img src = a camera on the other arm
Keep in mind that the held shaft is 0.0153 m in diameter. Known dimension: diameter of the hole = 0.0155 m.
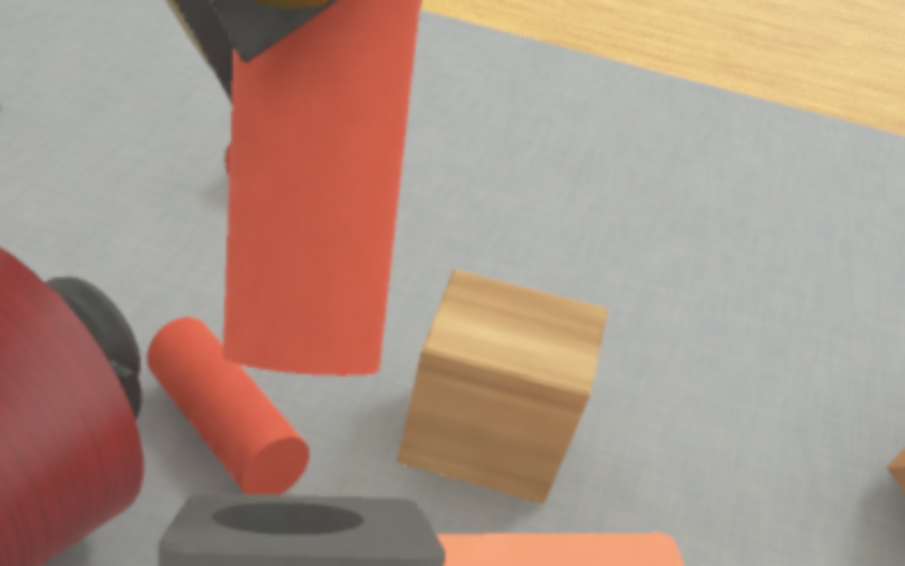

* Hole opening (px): x=288, y=517
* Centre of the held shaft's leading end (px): x=301, y=362
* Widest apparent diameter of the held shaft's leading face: 158 px
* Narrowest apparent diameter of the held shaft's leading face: 21 px
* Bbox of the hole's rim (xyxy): [211, 502, 364, 535]
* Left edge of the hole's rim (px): x=211, y=515
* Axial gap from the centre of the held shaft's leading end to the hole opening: 14.8 mm
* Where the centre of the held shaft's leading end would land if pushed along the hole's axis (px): x=297, y=514

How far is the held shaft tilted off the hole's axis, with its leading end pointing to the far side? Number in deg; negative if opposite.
4

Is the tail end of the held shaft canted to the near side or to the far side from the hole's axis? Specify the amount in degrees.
Near side, 4°

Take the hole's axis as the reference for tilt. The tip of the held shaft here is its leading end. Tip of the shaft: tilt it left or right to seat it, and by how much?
Right by 3°

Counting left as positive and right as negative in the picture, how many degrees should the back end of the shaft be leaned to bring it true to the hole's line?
3°

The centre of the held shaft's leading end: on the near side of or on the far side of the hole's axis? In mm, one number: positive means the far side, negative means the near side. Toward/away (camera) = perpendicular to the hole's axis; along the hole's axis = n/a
1.5
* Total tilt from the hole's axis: 5°
